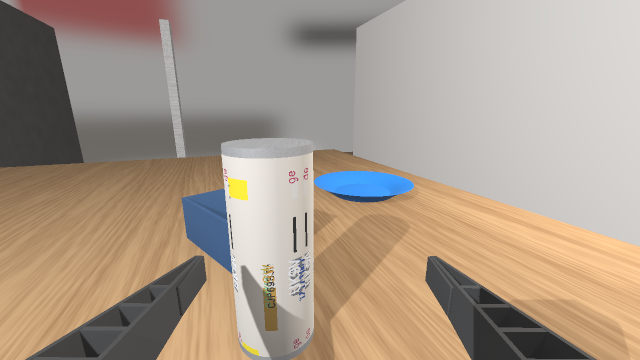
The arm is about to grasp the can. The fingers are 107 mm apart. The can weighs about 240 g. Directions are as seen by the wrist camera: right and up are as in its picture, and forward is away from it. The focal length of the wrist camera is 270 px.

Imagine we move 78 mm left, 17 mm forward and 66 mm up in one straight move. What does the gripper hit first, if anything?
The can

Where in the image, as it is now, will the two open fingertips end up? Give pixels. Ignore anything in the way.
(75, 136) and (270, 137)

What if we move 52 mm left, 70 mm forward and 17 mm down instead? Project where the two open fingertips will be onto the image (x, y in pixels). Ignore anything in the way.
(175, 259) and (319, 259)
